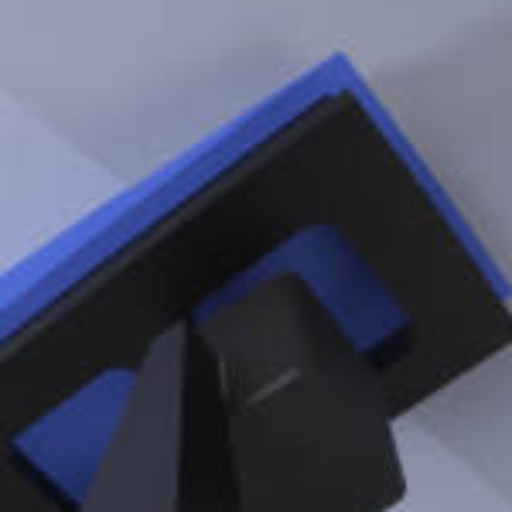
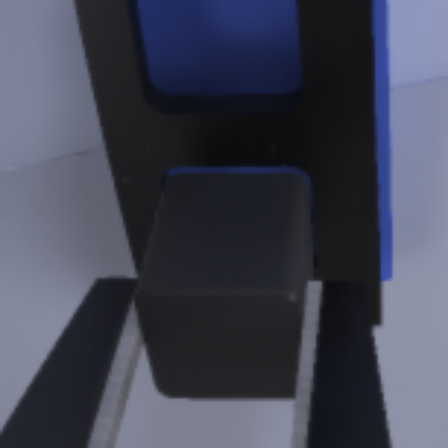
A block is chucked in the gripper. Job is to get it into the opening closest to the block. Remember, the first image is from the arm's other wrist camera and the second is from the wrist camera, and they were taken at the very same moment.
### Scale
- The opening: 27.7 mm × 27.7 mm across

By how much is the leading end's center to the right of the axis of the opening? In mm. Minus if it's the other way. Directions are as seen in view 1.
-6.3
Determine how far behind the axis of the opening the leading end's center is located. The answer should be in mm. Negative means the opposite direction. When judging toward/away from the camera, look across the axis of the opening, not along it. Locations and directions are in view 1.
1.1
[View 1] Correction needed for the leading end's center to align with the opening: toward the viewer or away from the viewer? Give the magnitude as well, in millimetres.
Toward, 1.1 mm
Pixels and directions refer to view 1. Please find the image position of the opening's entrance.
(305, 329)
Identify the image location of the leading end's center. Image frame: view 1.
(270, 367)
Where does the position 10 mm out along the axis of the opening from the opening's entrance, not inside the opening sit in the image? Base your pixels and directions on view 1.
(312, 361)
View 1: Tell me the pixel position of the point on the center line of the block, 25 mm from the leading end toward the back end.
(281, 460)
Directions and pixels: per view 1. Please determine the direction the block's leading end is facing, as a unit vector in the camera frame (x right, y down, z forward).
[0.04, -0.55, 0.83]
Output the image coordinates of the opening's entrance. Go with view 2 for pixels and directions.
(240, 225)
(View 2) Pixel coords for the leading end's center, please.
(241, 227)
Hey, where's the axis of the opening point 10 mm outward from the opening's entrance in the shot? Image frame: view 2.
(234, 262)
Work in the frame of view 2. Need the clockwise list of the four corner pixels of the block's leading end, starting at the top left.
(167, 174), (304, 173), (311, 275), (185, 275)
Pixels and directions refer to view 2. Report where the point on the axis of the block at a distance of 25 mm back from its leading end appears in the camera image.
(225, 328)
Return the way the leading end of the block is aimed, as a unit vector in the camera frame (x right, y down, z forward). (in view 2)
[-0.02, -0.56, 0.83]
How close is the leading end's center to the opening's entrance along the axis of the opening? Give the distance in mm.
7.5 mm
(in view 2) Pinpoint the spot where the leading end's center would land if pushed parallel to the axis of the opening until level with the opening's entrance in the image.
(246, 200)
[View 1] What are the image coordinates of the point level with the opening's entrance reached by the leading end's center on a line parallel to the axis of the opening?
(266, 343)
